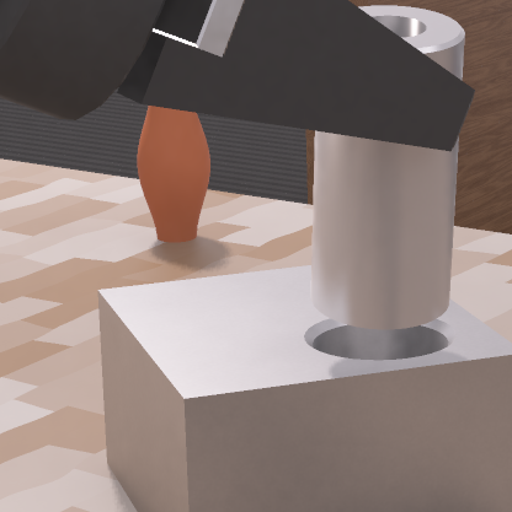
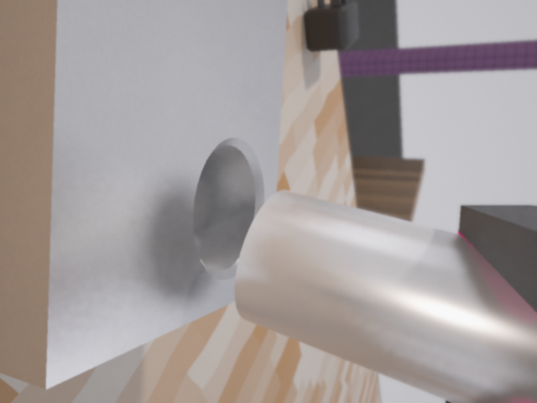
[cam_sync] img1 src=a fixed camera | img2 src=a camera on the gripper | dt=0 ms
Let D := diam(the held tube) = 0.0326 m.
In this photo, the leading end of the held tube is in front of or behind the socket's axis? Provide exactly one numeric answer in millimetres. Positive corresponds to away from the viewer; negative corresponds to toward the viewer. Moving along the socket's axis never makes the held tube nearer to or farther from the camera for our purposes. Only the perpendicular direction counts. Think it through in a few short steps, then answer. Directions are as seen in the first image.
The first image: tip at (380, 297), socket at (380, 335)
The second image: tip at (270, 255), socket at (233, 208)
Let g be the gap along the axis, d the offset away from the first image's camera, and s the offset to the right in the first image
s ≈ 0.1 mm
In the first image it looks 8.7 mm out along the axis: 0.95 g + 0.32 d = 8.7
In the second image it looks 10.3 mm across the axis (down is positive): -0.97 d + 0.26 s = 10.3
Solving: g = 12.7 mm, d = -10.6 mm
=> -10.6
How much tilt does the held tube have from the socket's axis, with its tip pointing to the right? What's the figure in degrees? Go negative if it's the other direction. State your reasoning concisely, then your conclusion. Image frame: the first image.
Tip at (380, 297)
50 mm back along its center line: (388, 98)
If it were straight, that would be at (376, 89)
The difference has a component of 11.2 px to the right
At about 4.42 px/mm, that's 11.2 / 4.42 = 2.5 mm
Its back end leans asin(2.5 / 50) = 3° that way, so its tip points to the left
=> -3
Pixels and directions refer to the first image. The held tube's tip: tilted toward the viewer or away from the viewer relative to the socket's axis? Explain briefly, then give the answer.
If it were straight, the held tube would be seen about 73° from end-on
It's seen about 64° from end-on
Its back end leans 73 - 64 = 9° toward the viewer, so its tip points away from the viewer
=> away
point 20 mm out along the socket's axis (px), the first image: (379, 255)
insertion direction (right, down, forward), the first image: [0.02, 0.97, 0.25]
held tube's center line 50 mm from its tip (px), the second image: (493, 327)
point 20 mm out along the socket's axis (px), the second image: (305, 215)
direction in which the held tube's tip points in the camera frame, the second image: [-0.88, -0.24, 0.41]
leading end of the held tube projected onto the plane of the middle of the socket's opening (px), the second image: (224, 248)
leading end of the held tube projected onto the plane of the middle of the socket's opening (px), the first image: (380, 349)
